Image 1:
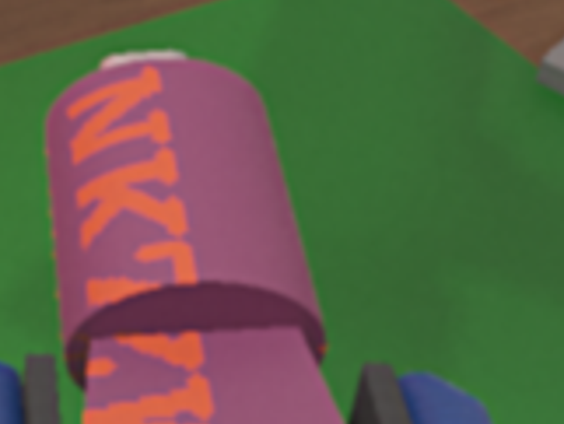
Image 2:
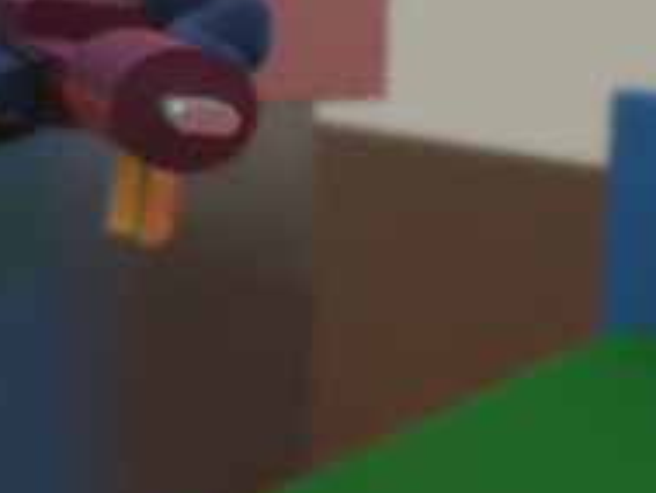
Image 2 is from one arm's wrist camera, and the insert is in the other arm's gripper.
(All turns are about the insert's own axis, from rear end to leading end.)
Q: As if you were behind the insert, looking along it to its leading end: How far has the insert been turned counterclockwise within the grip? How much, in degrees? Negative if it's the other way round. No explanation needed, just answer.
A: 7.9
